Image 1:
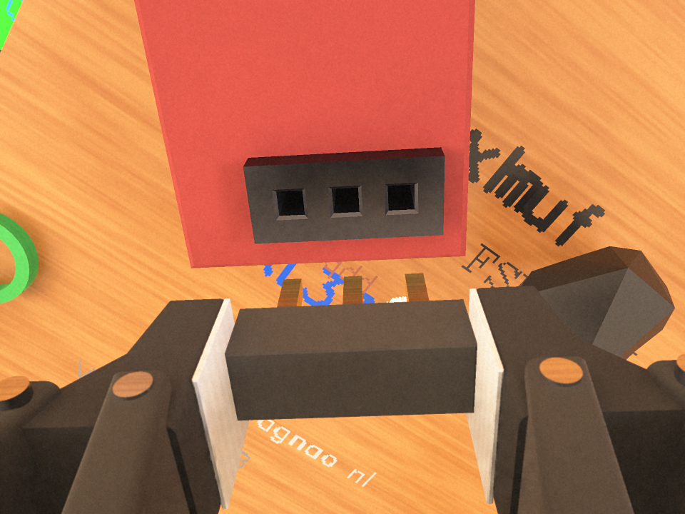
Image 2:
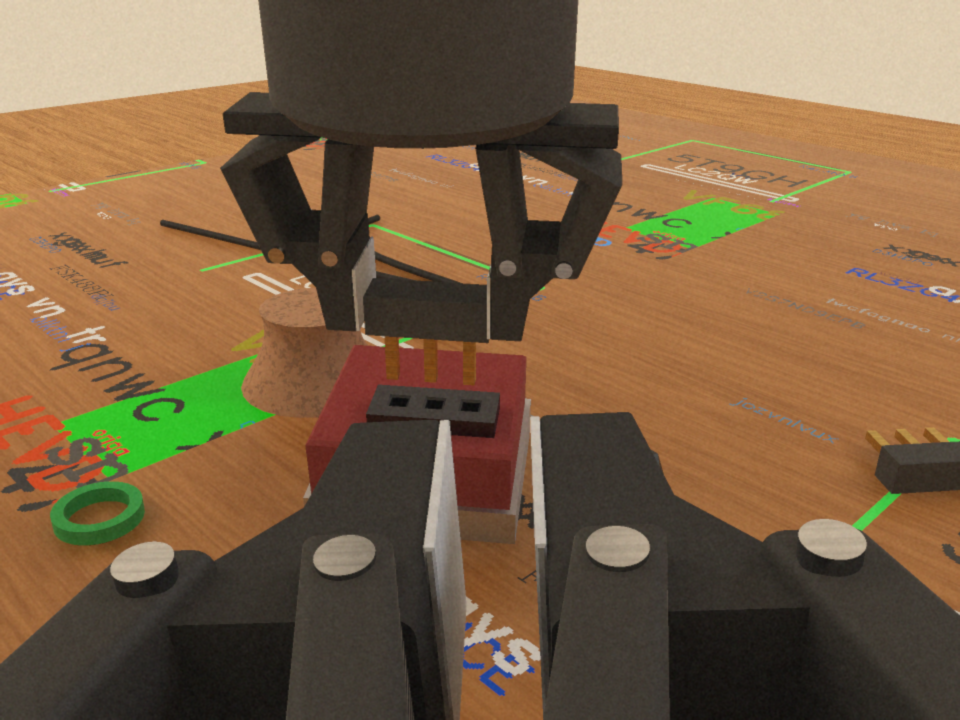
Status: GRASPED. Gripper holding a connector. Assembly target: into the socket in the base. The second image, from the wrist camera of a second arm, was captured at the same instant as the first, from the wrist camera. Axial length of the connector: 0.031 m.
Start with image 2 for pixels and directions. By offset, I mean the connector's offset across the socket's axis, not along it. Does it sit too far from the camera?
No.
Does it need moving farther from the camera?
Yes.
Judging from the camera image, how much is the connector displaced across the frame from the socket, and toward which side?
0.8 mm toward the left
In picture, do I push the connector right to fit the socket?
Yes
